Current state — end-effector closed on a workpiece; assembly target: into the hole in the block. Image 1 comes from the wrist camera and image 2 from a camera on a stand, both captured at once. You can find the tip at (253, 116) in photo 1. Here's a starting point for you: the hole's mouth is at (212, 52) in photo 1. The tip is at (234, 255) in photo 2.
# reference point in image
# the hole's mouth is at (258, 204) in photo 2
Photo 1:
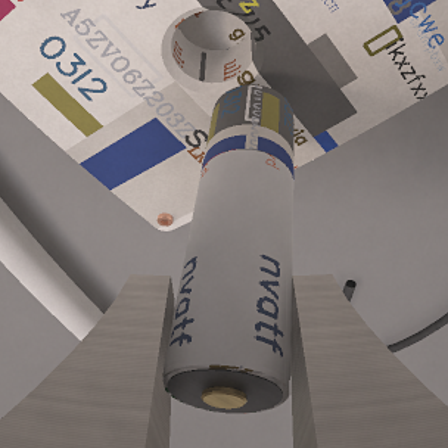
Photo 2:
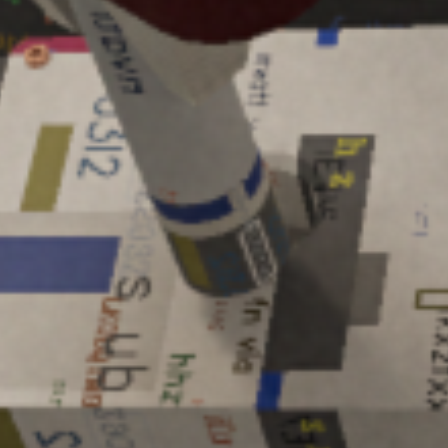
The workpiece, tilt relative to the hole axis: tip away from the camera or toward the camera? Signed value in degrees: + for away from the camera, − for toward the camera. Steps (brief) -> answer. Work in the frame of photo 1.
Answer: If it were straight, the workpiece would be seen about 38° from end-on
It's seen about 38° from end-on
Its tail end leans 38 - 38 = 0°
Answer: 0
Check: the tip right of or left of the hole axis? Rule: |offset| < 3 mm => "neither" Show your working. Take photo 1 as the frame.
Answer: Tip at (253, 116), hole at (212, 52)
Gap along the axis ≈ 6.1 mm
Pushed straight in, it lands at (252, 100)
Its miss has a component of 39.2 px right
Scale that way ≈ 4.39 px/mm
Offset = 39.2 / 4.39 = 8.9 mm
Answer: right
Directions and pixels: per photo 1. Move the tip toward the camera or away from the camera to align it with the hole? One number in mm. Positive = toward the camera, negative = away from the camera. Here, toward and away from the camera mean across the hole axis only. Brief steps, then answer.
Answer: Photo 1: tip at (253, 116), hole at (212, 52)
Photo 2: tip at (234, 255), hole at (258, 204)
Let g be the gap along the axis, d the offset away from photo 1's camera, and s the offset to the right in photo 1
s ≈ 8.9 mm
In photo 1 it looks 14.0 mm out along the axis: 0.52 g + 0.85 d - 0.06 s = 14.0
In photo 2 it looks -6.8 mm out along the axis: 0.68 g - 0.42 d - 0.61 s = -6.8
Solving: g = 6.2 mm, d = 13.3 mm
Answer: 13.3
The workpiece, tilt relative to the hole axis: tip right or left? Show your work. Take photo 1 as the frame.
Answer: Tip at (253, 116)
50 mm back along its center line: (233, 308)
If it were straight, that would be at (262, 309)
The difference has a component of 28.6 px left
At about 6.35 px/mm, that's 28.6 / 6.35 = 4.5 mm
Its tail end leans asin(4.5 / 50) = 5° that way, so its tip points right
Answer: right
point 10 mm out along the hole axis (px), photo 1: (211, 77)
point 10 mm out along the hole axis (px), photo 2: (247, 163)
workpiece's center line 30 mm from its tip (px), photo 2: (183, 121)
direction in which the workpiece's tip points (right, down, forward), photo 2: [0.22, 0.62, 0.75]
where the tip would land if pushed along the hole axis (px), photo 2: (241, 280)
